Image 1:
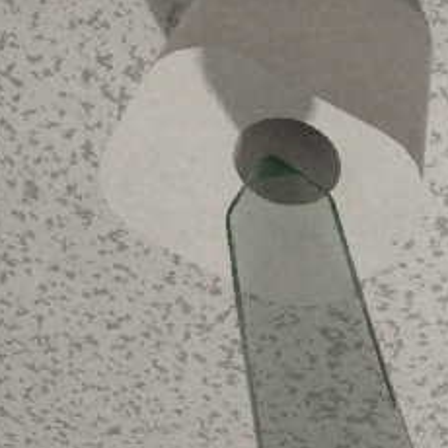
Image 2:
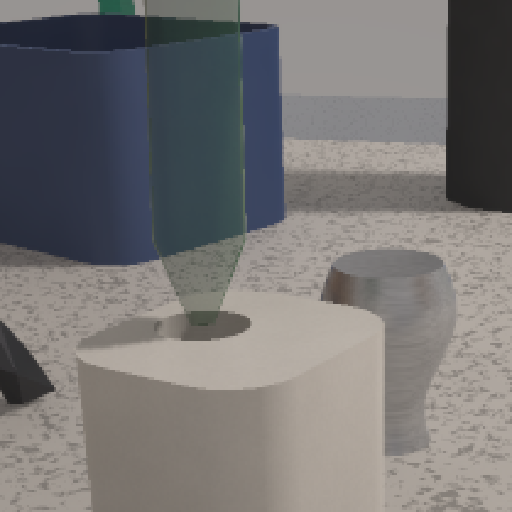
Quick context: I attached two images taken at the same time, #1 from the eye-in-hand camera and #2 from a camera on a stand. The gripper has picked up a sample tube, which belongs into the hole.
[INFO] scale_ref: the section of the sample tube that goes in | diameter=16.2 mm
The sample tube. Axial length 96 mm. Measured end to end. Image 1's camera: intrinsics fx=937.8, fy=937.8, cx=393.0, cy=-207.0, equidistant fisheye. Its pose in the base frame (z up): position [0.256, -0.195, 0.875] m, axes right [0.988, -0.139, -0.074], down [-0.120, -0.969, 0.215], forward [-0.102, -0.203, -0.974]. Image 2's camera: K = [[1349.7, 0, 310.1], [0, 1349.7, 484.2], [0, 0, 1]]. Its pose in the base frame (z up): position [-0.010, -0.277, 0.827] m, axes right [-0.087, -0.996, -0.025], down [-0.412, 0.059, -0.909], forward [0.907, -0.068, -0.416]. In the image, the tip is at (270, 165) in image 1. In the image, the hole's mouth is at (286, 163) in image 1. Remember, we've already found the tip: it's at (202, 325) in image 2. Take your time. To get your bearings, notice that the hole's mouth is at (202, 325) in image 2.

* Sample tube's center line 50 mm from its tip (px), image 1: (322, 400)
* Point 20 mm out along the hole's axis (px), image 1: (261, 242)
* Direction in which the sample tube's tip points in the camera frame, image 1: [-0.22, -0.20, 0.95]
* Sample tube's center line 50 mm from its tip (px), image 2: (192, 27)
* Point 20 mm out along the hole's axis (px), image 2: (196, 212)
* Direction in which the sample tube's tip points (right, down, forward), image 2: [0.02, 0.99, 0.13]
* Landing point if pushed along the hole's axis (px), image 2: (202, 329)
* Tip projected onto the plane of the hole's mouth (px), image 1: (271, 163)
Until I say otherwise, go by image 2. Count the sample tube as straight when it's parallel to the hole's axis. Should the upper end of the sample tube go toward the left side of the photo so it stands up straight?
Yes
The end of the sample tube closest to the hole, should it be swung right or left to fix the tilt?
It should be swung right.
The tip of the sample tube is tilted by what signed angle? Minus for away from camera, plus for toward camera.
+17°
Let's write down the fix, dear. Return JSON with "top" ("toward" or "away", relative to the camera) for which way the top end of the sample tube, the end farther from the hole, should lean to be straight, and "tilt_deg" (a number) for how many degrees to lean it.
{"top": "toward", "tilt_deg": 17}
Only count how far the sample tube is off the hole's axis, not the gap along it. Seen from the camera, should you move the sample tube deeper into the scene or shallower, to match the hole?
Deeper
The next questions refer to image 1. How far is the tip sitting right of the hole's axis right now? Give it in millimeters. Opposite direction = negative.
-2.2
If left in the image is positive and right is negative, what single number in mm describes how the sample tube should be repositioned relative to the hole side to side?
-2.2 mm
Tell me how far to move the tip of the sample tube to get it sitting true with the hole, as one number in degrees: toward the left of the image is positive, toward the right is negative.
-16°
